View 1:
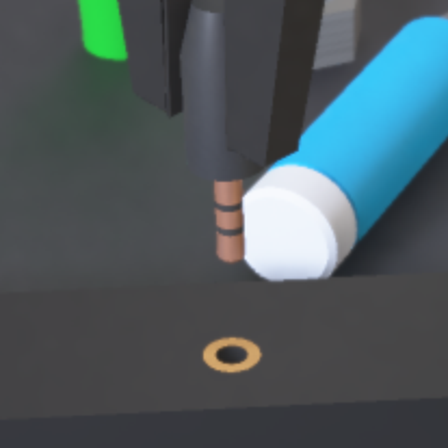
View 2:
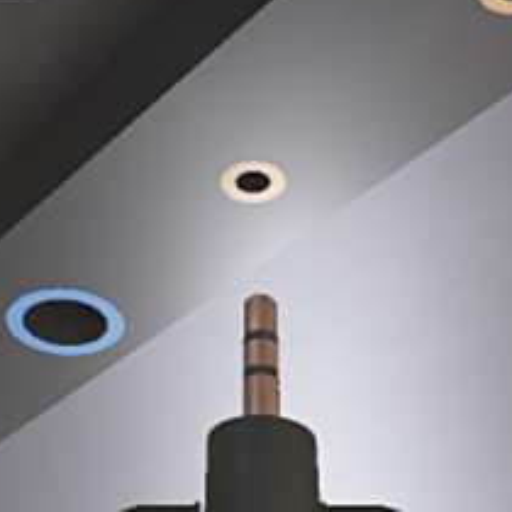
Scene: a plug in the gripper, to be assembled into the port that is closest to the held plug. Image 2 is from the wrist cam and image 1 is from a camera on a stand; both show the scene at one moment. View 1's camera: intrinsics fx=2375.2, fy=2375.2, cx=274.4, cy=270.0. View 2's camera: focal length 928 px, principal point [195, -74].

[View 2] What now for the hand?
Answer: It's lined up and straight, so push it straight in.
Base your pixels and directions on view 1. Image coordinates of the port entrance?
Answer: [231, 354]
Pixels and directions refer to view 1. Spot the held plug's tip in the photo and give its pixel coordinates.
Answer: [232, 257]
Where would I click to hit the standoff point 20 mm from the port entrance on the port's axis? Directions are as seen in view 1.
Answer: [229, 224]
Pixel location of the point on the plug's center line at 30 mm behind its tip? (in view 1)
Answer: [221, 44]
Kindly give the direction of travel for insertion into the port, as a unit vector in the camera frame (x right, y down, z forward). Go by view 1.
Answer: [0.01, 0.83, 0.56]
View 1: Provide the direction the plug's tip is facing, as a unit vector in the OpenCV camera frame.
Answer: [0.03, 0.84, 0.54]
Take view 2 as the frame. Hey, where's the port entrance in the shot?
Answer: [252, 181]
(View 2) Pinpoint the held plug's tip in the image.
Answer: [260, 300]
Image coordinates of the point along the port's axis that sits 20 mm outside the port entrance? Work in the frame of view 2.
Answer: [260, 346]
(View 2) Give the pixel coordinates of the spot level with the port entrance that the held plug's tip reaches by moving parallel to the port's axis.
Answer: [255, 180]
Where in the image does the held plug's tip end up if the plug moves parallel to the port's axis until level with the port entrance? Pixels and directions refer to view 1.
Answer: [234, 355]
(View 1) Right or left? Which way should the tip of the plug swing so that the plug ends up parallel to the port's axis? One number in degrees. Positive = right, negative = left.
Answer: -1
